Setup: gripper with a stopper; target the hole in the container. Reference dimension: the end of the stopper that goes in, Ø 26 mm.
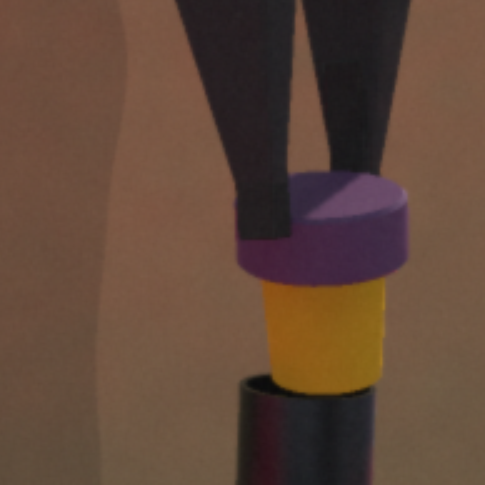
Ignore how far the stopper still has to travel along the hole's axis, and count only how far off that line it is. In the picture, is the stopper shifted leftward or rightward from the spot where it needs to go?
It's shifted rightward.
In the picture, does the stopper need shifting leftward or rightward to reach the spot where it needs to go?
It needs shifting leftward.
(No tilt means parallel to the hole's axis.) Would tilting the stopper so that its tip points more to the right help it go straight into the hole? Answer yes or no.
no
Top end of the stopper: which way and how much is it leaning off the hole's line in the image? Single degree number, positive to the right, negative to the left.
-4°
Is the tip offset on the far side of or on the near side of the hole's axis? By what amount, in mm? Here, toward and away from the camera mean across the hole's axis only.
Hard to tell from this view: probably between 12 mm to the near side and 0 mm. A closer look or another angle would help.
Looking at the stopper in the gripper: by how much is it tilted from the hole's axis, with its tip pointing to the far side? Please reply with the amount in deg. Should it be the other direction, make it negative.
9
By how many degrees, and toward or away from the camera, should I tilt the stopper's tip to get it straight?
9 degrees, toward the camera.
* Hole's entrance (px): (307, 385)
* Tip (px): (326, 374)
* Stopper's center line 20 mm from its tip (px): (323, 284)
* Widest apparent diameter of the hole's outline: 125 px
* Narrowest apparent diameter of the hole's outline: 25 px
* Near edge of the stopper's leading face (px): (326, 394)
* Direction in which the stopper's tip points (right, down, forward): [0.04, 0.98, 0.20]
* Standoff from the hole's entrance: 3 mm
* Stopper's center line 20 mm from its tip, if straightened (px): (330, 280)
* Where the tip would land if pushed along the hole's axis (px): (326, 388)
